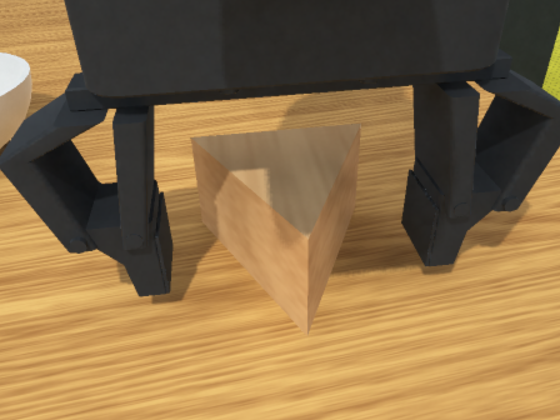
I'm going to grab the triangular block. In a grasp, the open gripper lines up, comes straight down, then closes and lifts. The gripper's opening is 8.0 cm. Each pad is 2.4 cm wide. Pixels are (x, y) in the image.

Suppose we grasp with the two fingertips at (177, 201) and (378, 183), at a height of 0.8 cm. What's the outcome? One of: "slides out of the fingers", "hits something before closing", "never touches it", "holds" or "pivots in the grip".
holds
